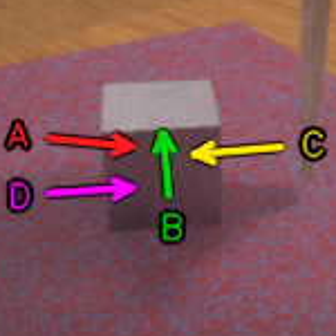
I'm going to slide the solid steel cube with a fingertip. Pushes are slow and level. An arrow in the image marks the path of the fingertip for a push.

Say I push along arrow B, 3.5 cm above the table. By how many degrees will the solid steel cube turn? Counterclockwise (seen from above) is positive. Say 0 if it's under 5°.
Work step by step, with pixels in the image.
The push goes from [168, 196] to [162, 132].
In the image, it goes mostly up.
The center of mass is at [161, 152]. Projected to the push's height, it's at [160, 126].
The push's line passes through the center of mass.
Pushing up, through the center of mass, slides it with almost no turn.
Answer: 0
